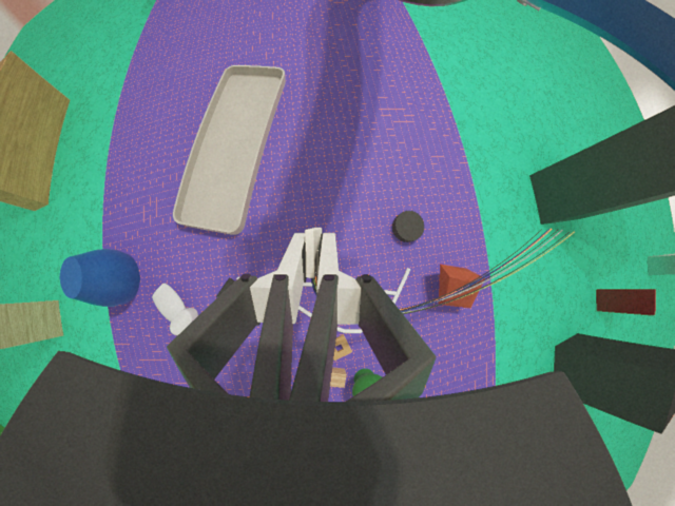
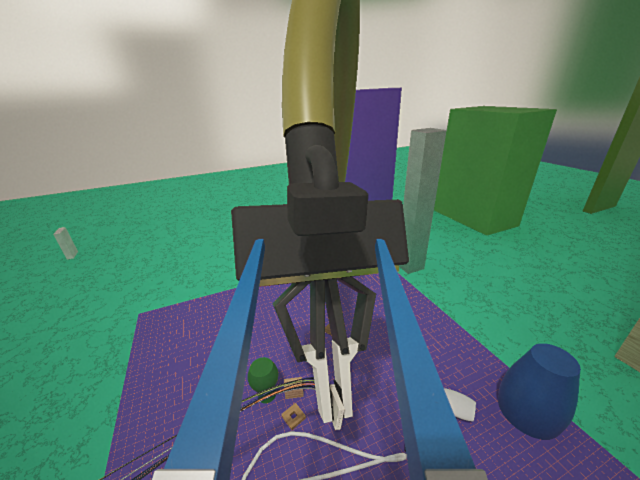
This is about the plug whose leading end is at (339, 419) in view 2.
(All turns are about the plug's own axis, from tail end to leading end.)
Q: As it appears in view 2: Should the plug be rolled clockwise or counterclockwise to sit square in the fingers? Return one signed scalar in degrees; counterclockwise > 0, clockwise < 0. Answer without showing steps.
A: +10
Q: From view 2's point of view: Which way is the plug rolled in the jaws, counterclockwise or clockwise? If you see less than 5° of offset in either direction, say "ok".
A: clockwise
